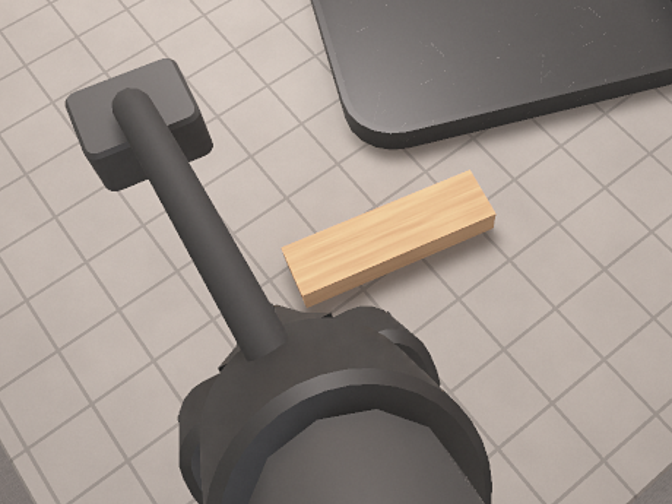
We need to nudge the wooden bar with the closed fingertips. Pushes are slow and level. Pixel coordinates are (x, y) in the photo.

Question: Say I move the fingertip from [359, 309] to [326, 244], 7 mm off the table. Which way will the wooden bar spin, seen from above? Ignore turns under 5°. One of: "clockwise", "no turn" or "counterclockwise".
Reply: clockwise
